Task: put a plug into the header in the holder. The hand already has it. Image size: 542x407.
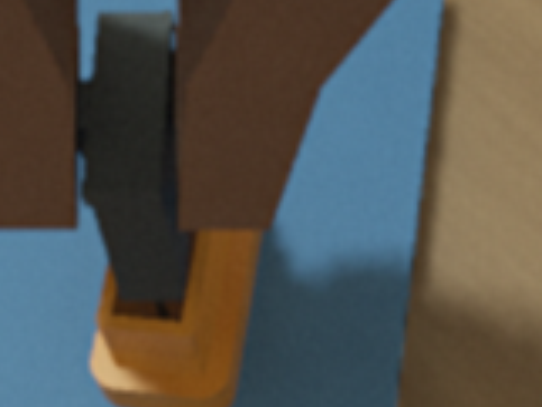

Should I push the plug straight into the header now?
No. Twist the plug 7 deg clockwise, as seen from its upper end. Then guide it straight in.

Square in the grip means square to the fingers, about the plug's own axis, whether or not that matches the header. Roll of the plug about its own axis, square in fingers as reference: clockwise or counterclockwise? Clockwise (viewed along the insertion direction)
Clockwise

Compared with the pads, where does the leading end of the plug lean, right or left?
Right

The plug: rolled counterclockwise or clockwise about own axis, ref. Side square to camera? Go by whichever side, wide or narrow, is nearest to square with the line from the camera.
Clockwise

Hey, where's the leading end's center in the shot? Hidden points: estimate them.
(158, 223)

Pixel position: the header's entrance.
(161, 236)

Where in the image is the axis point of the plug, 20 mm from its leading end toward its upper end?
(128, 103)

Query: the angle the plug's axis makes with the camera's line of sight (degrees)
29 deg

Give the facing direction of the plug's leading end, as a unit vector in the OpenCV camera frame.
[0.13, 0.53, 0.84]

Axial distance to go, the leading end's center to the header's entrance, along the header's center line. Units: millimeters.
2.4 mm

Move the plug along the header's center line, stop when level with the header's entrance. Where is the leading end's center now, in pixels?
(162, 235)

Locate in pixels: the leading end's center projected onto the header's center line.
(157, 224)

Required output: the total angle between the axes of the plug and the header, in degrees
2 deg
